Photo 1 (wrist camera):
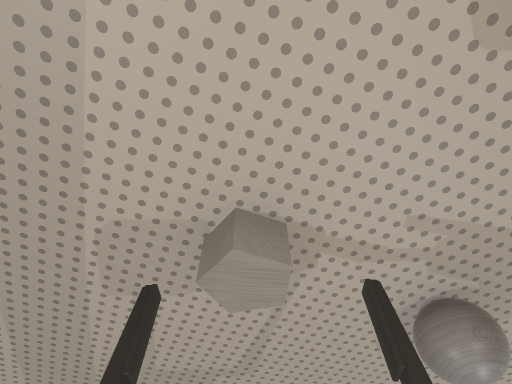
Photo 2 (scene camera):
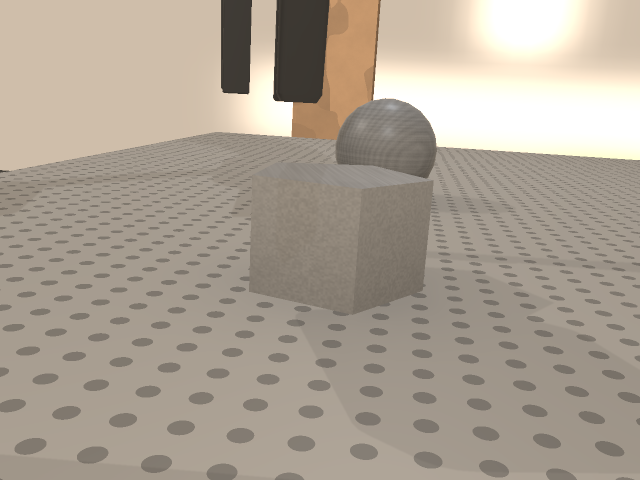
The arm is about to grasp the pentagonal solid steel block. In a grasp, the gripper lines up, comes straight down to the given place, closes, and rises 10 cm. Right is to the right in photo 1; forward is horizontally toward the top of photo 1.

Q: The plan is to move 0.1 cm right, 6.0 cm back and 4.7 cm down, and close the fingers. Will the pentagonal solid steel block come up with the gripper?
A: No.

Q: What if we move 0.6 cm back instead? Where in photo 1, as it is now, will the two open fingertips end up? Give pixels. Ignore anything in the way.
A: [162, 299] and [360, 294]

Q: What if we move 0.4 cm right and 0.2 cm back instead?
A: [169, 292] and [371, 287]

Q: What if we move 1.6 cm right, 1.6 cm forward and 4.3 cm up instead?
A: [165, 376] and [470, 369]
